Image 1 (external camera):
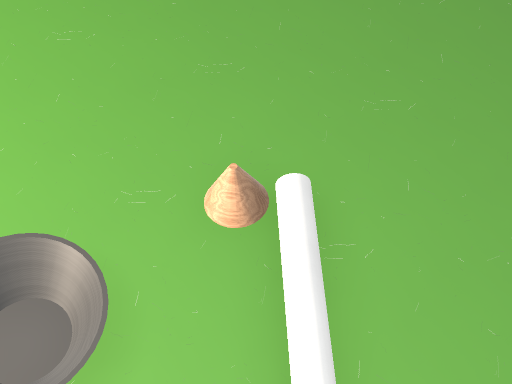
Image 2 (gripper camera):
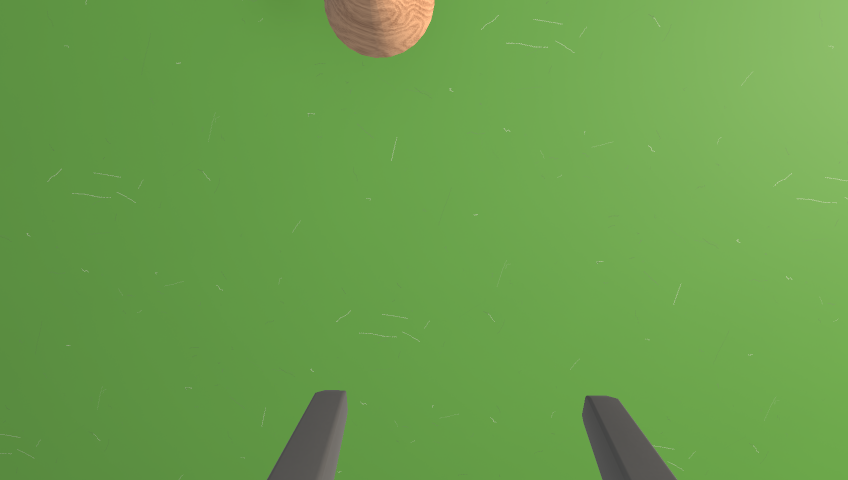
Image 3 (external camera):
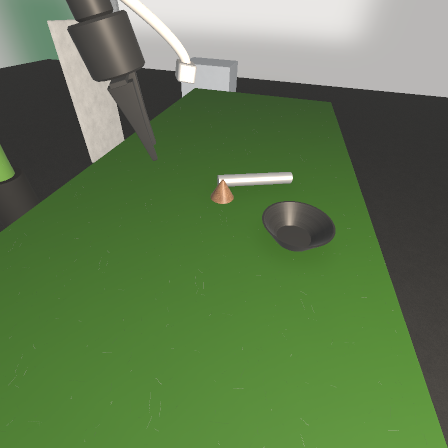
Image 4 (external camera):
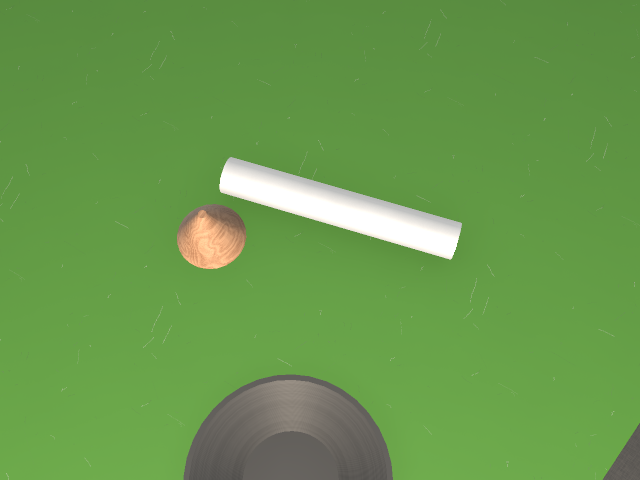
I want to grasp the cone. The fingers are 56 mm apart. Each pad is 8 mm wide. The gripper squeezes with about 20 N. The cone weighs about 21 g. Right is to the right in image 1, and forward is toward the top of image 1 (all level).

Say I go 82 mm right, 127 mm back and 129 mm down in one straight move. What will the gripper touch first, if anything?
The cone
